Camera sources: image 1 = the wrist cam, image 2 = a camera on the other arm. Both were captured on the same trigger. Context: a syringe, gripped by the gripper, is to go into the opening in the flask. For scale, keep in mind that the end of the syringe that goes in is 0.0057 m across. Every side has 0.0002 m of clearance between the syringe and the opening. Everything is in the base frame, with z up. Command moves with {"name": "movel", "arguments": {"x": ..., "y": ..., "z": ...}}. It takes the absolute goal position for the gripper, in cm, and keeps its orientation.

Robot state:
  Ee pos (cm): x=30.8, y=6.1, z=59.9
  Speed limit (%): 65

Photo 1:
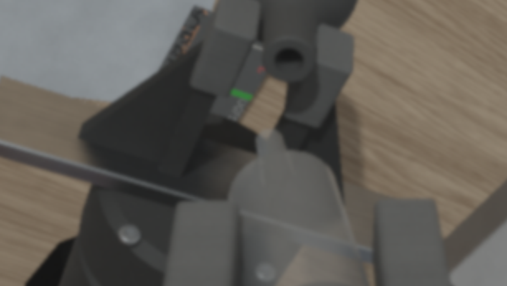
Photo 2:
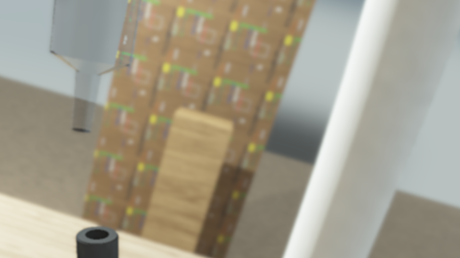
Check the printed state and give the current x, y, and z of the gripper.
x=30.8, y=6.1, z=59.9
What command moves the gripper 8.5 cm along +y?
{"name": "movel", "arguments": {"x": 30.8, "y": 14.6, "z": 59.9}}
